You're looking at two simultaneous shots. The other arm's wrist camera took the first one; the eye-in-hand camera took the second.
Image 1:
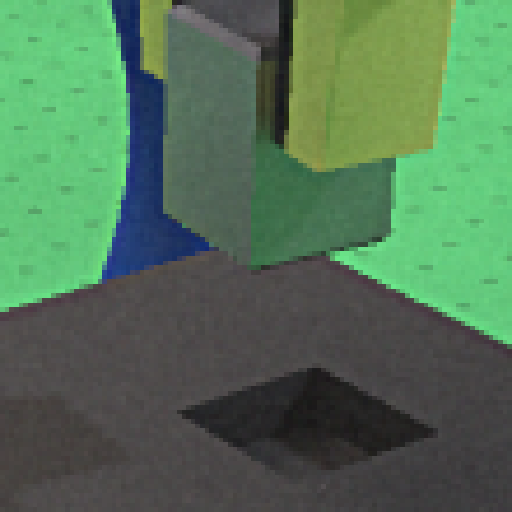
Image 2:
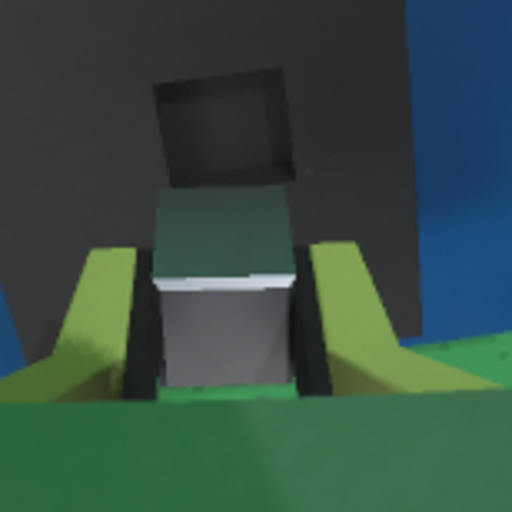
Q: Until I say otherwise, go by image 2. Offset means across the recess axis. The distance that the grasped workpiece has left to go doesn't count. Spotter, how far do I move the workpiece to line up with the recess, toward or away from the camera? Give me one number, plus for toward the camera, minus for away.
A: +4.5 mm
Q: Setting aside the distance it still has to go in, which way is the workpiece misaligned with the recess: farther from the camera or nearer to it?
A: Farther
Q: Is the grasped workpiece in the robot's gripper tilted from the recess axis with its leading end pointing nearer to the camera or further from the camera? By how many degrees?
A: 1° nearer
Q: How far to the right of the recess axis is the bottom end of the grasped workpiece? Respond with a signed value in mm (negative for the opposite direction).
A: -0.9
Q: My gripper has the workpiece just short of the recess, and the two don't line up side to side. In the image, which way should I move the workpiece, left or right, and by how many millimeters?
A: Right, 0.9 mm
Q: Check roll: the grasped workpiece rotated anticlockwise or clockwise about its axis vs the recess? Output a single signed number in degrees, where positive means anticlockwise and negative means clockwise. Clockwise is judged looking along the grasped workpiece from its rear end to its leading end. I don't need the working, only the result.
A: -7
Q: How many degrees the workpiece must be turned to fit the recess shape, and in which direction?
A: 7° counterclockwise
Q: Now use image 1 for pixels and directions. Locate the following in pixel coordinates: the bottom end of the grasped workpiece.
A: (274, 232)
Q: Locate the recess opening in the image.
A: (306, 422)
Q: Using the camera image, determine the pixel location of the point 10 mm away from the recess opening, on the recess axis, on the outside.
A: (312, 332)
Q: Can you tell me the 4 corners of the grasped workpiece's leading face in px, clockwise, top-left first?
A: (175, 221), (295, 194), (376, 243), (252, 272)
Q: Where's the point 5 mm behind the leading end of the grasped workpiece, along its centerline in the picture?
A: (276, 183)
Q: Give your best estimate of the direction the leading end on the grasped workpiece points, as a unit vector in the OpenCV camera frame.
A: [0.01, 0.86, 0.50]
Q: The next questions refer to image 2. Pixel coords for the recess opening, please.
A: (225, 134)
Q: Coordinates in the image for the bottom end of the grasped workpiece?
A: (222, 235)
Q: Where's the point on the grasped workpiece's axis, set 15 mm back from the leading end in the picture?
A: (224, 303)
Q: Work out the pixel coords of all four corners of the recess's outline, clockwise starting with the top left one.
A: (151, 84), (282, 67), (296, 181), (172, 197)
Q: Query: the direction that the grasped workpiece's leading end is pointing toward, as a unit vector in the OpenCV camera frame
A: [-0.06, -0.53, 0.85]
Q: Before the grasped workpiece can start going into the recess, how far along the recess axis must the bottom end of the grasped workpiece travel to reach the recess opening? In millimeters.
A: 21.2 mm
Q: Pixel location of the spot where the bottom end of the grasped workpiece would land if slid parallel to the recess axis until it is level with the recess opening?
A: (220, 161)
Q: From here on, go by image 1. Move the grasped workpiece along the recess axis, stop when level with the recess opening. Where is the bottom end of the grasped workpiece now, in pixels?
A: (264, 428)
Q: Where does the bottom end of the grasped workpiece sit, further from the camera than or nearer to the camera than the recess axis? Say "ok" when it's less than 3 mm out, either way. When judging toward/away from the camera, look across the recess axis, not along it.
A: ok
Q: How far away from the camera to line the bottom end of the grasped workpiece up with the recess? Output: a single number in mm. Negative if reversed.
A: 1.9
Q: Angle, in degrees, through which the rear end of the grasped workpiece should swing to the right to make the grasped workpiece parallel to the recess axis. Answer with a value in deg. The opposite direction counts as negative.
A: 1
